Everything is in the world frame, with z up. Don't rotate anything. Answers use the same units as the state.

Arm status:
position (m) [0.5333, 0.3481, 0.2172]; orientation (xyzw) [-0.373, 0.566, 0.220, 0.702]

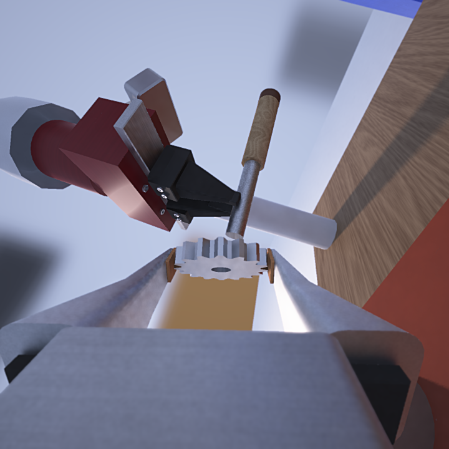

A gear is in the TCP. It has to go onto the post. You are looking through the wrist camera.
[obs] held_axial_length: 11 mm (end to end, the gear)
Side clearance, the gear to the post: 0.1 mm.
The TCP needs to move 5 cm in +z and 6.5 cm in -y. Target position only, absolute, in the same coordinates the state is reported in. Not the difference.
[0.5333, 0.2831, 0.2672]
